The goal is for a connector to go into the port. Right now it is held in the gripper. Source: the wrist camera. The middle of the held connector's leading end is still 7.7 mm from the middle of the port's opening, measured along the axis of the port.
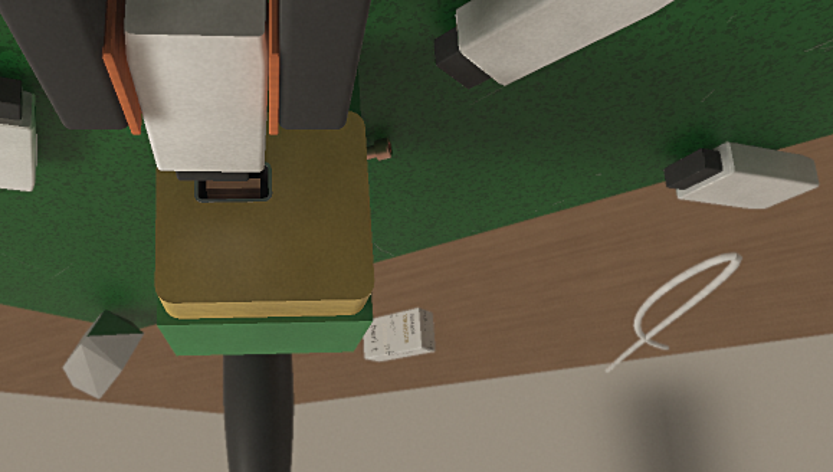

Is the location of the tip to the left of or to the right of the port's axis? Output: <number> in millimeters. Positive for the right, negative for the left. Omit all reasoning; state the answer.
-3.7

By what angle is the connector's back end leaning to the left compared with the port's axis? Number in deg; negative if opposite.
-1

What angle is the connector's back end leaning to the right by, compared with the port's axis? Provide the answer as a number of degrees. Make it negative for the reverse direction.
1

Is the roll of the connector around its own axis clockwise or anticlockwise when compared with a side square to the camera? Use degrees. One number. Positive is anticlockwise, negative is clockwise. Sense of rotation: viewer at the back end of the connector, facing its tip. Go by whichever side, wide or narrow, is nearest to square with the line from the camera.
-7

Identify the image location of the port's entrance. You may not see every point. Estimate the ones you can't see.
[233, 182]

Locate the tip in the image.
[213, 165]

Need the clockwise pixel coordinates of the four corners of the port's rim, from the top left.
[197, 165], [268, 164], [268, 198], [197, 199]

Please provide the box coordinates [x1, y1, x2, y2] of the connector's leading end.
[176, 148, 249, 182]

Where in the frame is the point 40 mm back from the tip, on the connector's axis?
[199, 35]

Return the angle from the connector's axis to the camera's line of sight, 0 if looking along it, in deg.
28°

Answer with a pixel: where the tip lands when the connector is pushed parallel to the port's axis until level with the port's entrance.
[215, 182]

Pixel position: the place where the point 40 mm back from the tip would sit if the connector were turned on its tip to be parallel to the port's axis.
[193, 35]
